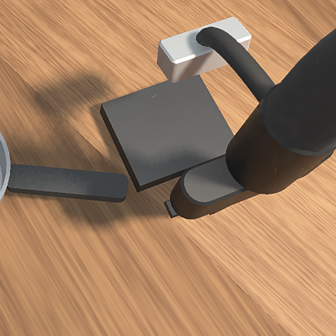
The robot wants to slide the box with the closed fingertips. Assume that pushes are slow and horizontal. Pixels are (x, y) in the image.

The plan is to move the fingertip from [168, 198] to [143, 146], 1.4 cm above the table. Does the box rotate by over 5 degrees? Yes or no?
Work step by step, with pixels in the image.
In the image, it goes mostly up.
The center of mass is at [167, 129].
The push's line passes left of the center of mass.
Pushing up, left of the center of mass, turns it clockwise.
Answer: Yes
